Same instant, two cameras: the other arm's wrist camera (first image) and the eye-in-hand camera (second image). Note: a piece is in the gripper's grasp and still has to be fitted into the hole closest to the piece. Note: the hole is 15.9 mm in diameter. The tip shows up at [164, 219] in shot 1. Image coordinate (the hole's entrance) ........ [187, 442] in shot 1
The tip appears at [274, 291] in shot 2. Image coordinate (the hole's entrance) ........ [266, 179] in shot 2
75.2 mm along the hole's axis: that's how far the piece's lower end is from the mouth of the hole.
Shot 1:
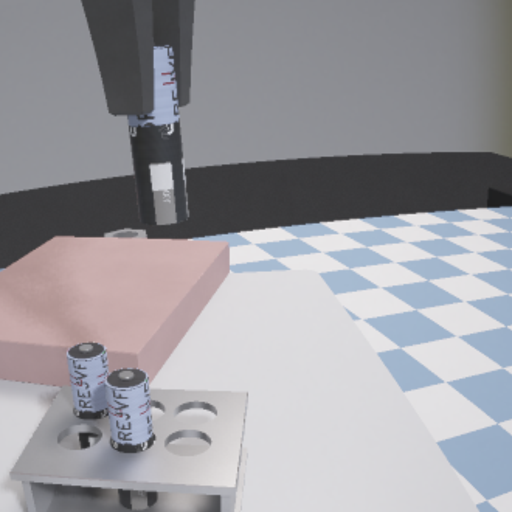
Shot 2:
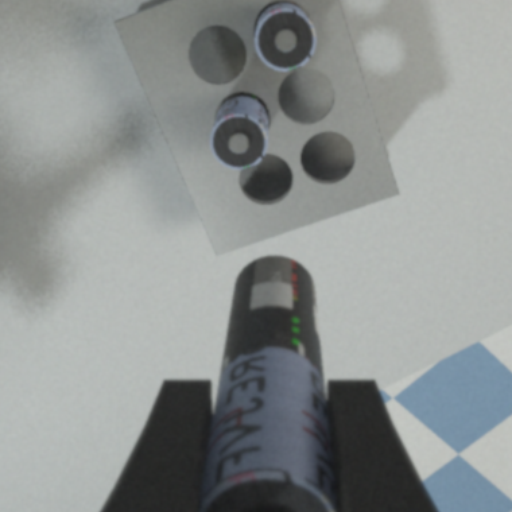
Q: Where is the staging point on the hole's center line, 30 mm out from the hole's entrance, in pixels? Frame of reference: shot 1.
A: [183, 363]
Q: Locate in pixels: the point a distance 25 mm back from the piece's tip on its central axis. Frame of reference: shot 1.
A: [155, 134]
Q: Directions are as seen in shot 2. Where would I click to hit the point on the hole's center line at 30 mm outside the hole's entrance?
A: [265, 218]
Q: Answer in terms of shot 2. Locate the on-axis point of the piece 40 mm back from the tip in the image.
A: [269, 457]
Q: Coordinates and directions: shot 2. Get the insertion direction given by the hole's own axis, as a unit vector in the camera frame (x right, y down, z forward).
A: [0.00, -0.35, 0.94]
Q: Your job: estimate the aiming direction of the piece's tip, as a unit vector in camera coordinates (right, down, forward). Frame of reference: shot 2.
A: [0.02, -0.34, 0.94]
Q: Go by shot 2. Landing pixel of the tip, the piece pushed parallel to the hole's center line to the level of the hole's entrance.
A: [272, 164]
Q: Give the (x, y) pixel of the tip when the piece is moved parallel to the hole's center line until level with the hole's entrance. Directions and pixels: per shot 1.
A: [178, 436]
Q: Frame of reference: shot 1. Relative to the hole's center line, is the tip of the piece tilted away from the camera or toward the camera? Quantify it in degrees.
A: Away, 1 degree
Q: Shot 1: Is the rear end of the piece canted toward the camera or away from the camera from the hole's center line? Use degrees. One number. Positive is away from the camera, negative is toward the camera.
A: -1
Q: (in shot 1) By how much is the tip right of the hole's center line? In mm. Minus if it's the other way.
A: -3.2
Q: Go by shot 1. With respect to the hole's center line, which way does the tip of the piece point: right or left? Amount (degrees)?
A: Right, 1 degree
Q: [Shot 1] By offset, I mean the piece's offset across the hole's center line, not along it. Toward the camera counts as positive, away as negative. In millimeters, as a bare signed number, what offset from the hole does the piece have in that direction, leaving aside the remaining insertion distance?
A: -4.1
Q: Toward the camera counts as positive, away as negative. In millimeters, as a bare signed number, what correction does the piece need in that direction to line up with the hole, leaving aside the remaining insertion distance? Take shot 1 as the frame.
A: 4.1
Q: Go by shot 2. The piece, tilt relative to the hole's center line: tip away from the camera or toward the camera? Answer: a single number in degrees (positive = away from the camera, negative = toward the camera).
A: 1
